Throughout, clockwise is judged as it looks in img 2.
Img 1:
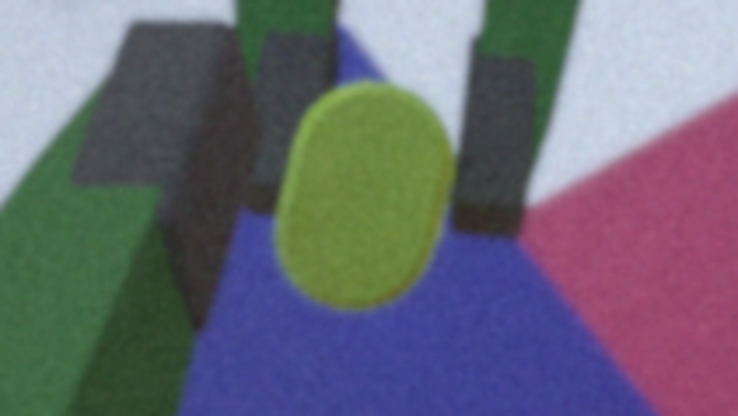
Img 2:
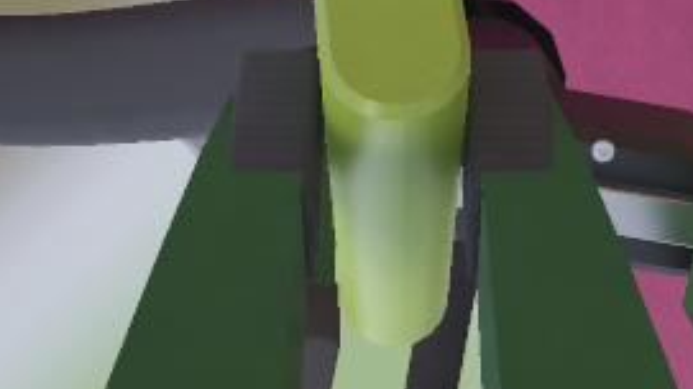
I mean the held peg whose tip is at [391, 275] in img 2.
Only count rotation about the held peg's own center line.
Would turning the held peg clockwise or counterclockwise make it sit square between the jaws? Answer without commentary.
Clockwise
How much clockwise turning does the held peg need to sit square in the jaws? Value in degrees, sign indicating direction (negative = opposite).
7
